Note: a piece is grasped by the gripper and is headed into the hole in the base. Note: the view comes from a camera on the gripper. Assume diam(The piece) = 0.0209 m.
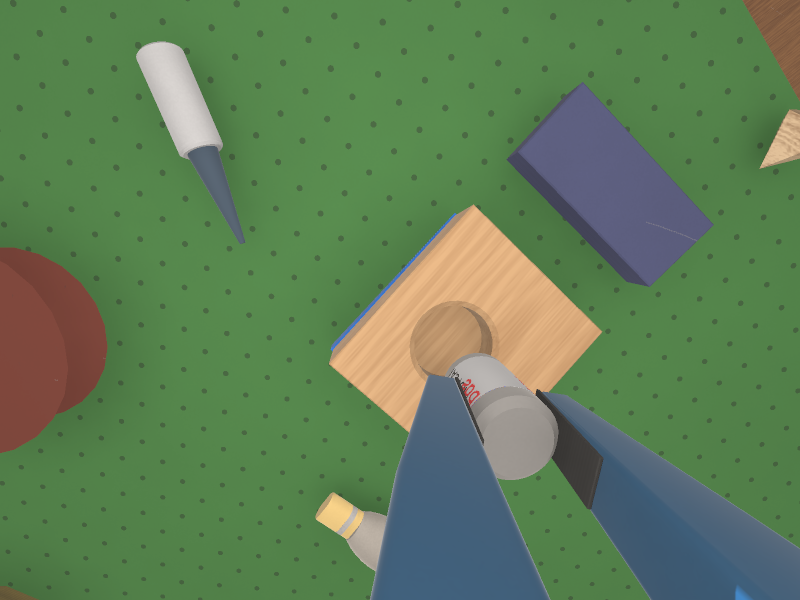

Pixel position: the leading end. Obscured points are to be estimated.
(474, 382)
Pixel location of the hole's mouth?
(455, 346)
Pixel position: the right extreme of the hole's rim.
(494, 345)
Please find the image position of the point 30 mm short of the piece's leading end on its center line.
(507, 428)
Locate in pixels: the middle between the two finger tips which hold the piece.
(493, 401)
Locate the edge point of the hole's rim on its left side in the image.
(415, 347)
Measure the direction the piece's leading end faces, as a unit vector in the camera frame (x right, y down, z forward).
[-0.08, -0.16, 0.98]
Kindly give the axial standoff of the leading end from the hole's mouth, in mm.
19.1 mm
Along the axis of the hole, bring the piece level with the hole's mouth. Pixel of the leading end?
(458, 367)
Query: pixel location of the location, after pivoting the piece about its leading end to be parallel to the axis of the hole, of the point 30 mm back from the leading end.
(512, 417)
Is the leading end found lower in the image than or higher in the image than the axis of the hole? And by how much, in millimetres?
Lower, 8.0 mm
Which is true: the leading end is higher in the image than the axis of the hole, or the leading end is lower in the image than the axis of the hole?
Lower
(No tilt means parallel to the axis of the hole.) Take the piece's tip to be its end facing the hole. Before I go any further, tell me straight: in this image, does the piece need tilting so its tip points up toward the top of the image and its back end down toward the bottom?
No
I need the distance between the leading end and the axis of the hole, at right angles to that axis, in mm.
8.1 mm
